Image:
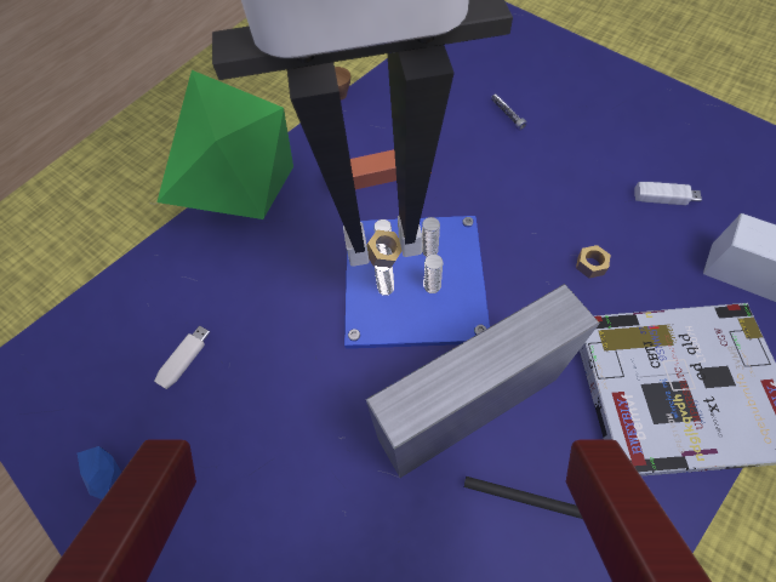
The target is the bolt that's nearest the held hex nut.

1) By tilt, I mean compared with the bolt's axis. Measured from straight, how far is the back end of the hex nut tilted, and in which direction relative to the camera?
7°, toward the camera
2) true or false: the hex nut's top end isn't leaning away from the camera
true
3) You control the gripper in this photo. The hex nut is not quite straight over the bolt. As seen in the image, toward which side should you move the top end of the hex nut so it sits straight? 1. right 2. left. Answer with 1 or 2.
2
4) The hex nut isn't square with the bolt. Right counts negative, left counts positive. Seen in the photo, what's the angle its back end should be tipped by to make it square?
18°
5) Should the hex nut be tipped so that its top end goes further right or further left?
left
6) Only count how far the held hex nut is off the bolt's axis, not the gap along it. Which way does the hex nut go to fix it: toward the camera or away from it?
Away from the camera, 2.3 mm.
